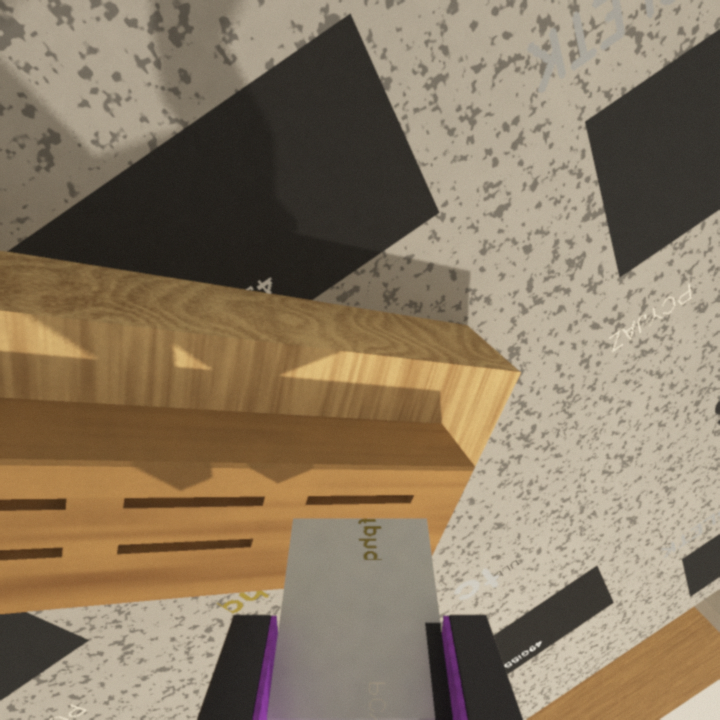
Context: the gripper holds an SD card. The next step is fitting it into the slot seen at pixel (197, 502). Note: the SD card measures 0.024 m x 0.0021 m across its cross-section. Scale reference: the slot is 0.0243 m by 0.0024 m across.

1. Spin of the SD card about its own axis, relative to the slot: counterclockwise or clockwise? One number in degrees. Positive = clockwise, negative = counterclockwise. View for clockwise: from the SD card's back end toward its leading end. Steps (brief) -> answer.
Across its leading end, its midline runs from [293, 521] to [426, 521]
Matched to the slot, that would run from [295, 507] to [421, 534]
So it's rolled about 18° counterclockwise
So: -18
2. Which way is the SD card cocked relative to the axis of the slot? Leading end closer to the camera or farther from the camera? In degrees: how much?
1° closer
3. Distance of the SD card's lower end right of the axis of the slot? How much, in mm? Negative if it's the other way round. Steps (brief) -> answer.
Leading end at [359, 521], slot at [197, 502]
Gap along the axis ≈ 10.7 mm
Pushed straight in, it lands at [342, 481]
Its miss has a component of 144.9 px right
Scale that way ≈ 5.44 px/mm
Offset = 144.9 / 5.44 = 26.6 mm
So: 26.6
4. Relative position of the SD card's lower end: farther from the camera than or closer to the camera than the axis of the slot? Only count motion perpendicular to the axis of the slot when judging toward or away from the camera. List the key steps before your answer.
Leading end at [359, 521], slot at [197, 502]
Gap along the axis ≈ 10.7 mm
Pushed straight in, it lands at [342, 481]
Its miss has a component of 24.1 px farther from the camera
Scale that way ≈ 3.82 px/mm
Offset = 24.1 / 3.82 = 6.3 mm
So: Farther
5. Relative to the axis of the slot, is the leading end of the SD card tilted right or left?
Right
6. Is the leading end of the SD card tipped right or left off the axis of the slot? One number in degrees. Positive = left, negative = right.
-19
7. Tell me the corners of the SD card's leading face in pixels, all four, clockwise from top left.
[293, 517], [426, 517], [425, 525], [294, 525]
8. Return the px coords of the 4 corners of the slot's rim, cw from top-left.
[124, 498], [265, 496], [262, 506], [122, 508]
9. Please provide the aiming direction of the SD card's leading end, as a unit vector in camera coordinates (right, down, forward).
[0.00, -0.56, 0.83]
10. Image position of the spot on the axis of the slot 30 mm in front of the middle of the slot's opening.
[213, 663]
